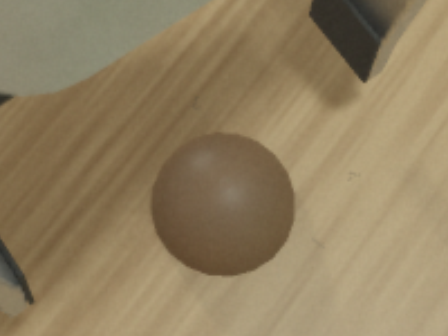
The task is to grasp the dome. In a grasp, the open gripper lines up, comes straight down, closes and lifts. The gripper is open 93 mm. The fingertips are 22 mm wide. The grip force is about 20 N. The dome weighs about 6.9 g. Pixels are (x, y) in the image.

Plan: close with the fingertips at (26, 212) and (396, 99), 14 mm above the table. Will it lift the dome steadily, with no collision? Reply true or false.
false
